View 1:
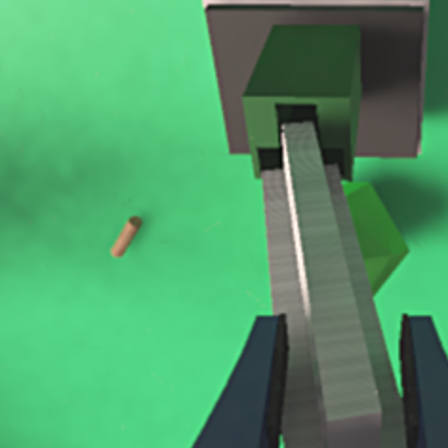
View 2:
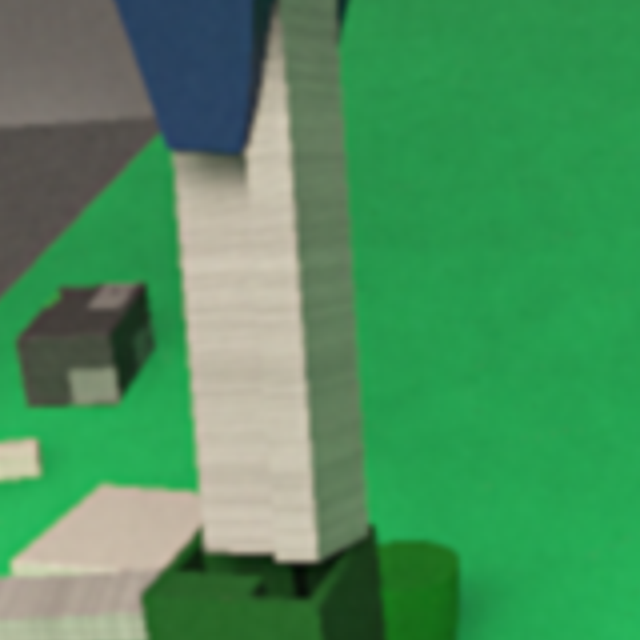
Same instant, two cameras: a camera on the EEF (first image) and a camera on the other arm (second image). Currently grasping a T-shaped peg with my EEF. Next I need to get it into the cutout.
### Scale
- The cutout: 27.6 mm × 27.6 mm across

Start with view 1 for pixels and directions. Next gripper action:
Swing the T-shaped peg's rear end 13° left and 7° away from the camera, pivoting on its tip. Twist it 2° counterclockwise, as seen from its rear end. Shift the T-shaped peg 3.8 mm toward the camera. Then slide it straight in.
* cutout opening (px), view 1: (299, 140)
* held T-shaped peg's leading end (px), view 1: (298, 156)
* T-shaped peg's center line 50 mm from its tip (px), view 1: (319, 270)
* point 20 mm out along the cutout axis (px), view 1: (289, 182)
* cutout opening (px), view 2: (260, 559)
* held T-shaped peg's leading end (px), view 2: (279, 546)
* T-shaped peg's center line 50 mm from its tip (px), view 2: (258, 256)
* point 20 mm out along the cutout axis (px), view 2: (247, 454)
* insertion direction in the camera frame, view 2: [0.10, 0.89, 0.45]
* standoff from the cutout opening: 2.8 mm
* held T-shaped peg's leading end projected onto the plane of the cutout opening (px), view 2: (281, 560)
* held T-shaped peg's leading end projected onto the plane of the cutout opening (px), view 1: (300, 150)
